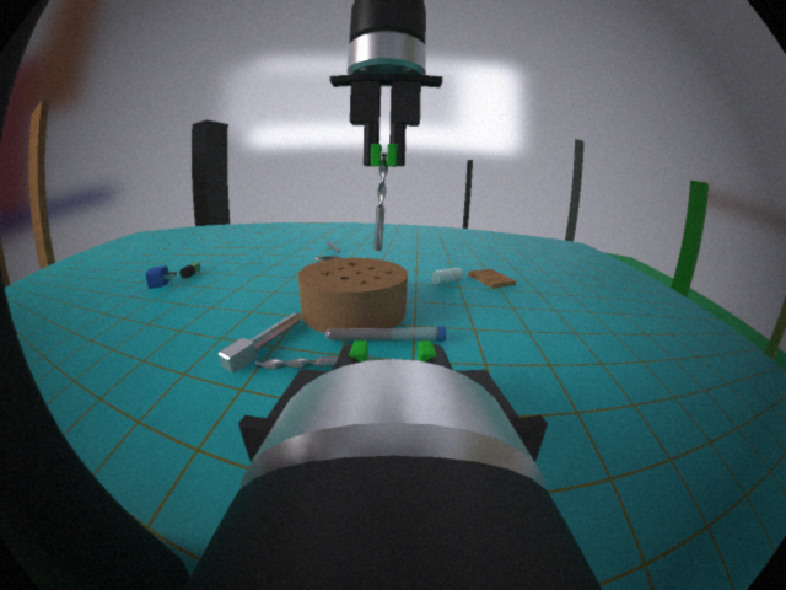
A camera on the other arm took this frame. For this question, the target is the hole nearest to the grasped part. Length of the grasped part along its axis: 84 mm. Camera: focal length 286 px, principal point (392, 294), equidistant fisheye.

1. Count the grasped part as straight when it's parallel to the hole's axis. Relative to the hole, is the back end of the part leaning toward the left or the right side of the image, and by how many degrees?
Toward the right side, 3 degrees
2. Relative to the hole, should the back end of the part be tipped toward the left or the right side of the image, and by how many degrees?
Toward the left side, 3 degrees
